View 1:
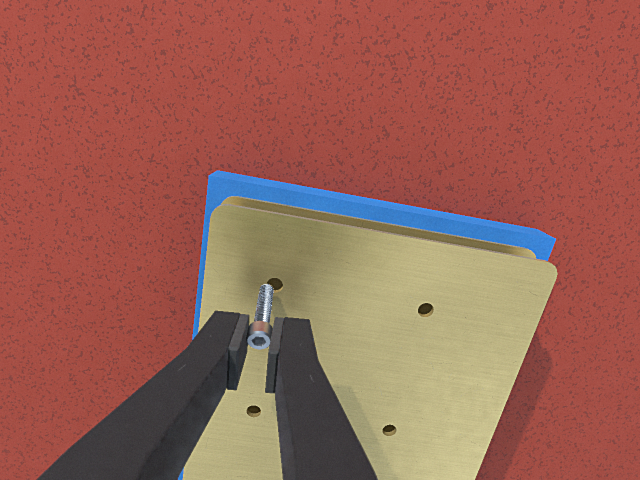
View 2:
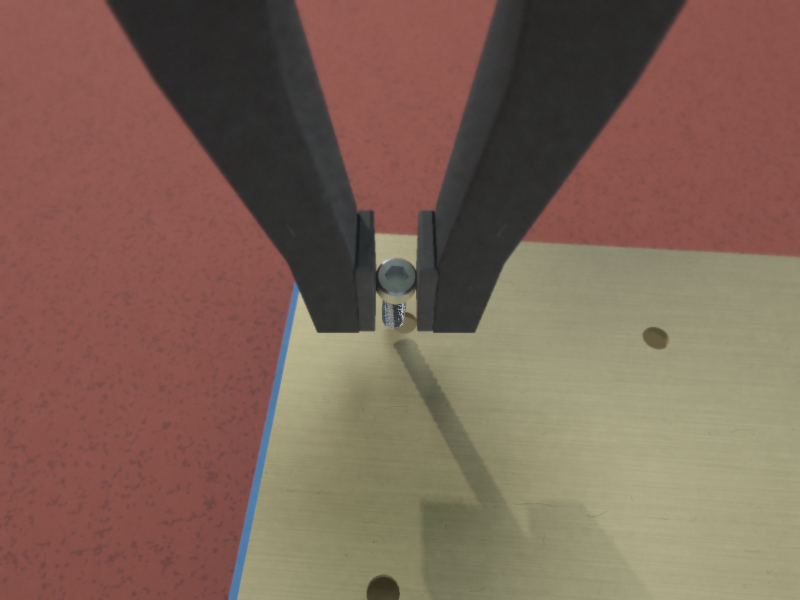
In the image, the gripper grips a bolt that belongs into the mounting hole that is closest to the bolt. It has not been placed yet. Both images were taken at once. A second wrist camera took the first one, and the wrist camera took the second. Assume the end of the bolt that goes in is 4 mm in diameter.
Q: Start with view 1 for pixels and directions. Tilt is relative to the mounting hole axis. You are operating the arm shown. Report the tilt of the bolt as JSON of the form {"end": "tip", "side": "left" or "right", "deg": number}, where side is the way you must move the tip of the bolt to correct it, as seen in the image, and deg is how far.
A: {"end": "tip", "side": "right", "deg": 4}
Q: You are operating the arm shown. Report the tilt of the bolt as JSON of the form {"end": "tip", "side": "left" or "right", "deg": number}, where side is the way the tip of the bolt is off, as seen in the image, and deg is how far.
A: {"end": "tip", "side": "left", "deg": 4}
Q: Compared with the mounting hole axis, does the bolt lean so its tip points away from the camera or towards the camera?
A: Towards
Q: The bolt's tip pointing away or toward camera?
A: toward
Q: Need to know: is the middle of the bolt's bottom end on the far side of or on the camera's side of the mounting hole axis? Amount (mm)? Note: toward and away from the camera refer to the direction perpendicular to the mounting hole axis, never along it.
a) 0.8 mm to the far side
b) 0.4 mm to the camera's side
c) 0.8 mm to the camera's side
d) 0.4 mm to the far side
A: a
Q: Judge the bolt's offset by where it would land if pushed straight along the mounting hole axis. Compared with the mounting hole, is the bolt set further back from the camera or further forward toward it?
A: Further back
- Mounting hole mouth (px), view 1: x=274, y=285
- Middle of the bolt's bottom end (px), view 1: x=266, y=289
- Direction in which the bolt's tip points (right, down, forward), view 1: [-0.02, -0.53, 0.84]
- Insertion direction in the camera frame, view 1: [-0.02, -0.31, 0.95]
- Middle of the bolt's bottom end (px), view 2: x=392, y=318
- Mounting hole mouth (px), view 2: x=404, y=322
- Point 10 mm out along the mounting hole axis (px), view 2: x=404, y=289
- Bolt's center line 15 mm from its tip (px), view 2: x=395, y=286
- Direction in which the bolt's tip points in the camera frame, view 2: [-0.03, 0.35, 0.94]
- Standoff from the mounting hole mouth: 2.0 mm
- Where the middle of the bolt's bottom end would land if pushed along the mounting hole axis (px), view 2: x=393, y=324
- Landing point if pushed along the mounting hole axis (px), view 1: x=267, y=286
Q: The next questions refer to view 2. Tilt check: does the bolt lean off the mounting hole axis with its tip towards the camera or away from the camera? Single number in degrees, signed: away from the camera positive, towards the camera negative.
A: 14
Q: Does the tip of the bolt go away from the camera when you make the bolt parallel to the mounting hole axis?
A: No
